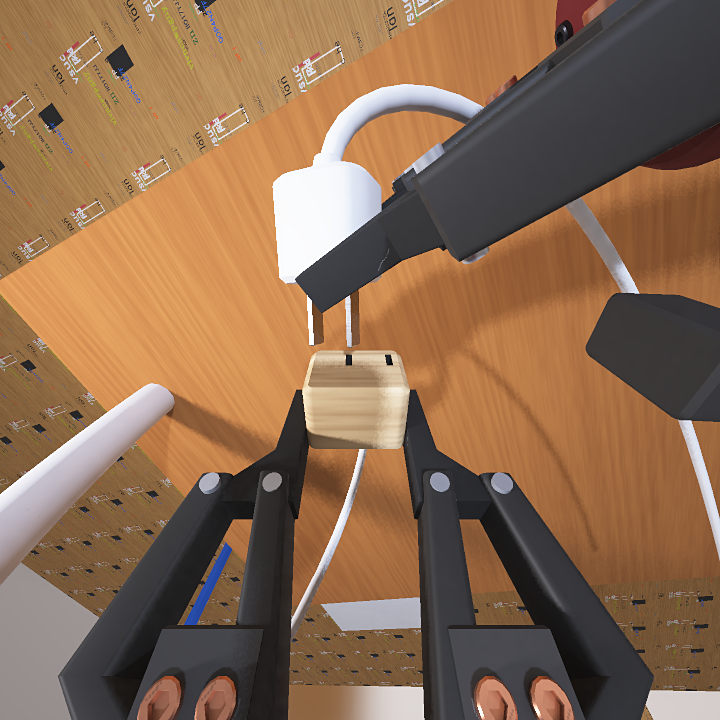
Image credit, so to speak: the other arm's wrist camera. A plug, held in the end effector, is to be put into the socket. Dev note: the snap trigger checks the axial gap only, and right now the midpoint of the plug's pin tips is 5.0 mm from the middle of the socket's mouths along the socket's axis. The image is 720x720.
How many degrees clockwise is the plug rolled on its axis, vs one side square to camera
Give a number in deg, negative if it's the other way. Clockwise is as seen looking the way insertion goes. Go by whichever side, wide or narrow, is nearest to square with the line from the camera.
28
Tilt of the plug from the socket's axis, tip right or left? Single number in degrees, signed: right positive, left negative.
1
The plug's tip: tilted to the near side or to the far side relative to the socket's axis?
Near side
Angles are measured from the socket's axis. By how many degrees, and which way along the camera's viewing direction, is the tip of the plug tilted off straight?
18° toward the camera
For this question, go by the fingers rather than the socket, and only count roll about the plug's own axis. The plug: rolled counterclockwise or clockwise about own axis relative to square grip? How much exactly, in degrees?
Clockwise, 19°
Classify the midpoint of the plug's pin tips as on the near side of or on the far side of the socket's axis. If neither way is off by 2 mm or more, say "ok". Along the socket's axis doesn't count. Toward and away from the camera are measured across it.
ok
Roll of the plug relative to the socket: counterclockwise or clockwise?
Clockwise
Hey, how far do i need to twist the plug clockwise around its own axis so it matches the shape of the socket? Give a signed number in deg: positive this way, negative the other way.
-23
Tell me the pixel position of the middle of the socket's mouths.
(368, 360)
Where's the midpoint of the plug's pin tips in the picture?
(334, 345)
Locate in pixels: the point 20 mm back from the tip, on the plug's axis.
(332, 278)
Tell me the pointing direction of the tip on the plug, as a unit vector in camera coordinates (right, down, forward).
[0.03, 0.98, 0.19]
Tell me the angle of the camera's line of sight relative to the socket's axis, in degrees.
59°
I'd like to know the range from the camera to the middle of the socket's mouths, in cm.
8.9 cm
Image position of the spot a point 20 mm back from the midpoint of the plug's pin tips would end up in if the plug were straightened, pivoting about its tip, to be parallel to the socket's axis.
(332, 280)
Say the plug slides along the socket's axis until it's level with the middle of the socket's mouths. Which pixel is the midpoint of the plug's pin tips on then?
(335, 359)
